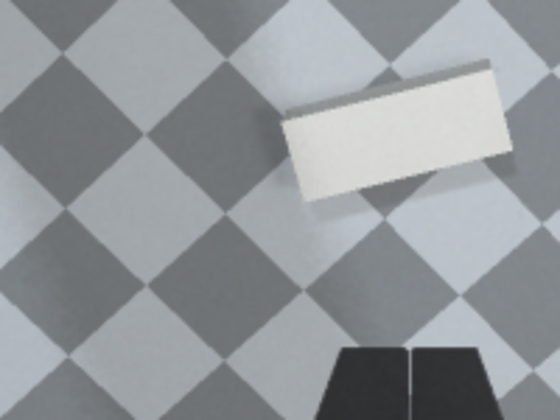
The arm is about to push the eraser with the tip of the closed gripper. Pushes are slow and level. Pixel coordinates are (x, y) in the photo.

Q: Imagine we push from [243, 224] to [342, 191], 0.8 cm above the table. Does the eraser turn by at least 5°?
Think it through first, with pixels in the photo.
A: In the photo, it goes mostly right.
The center of mass is at [397, 129].
The push's line passes below the center of mass.
Pushing right, below the center of mass, turns it counterclockwise.
Answer: Yes
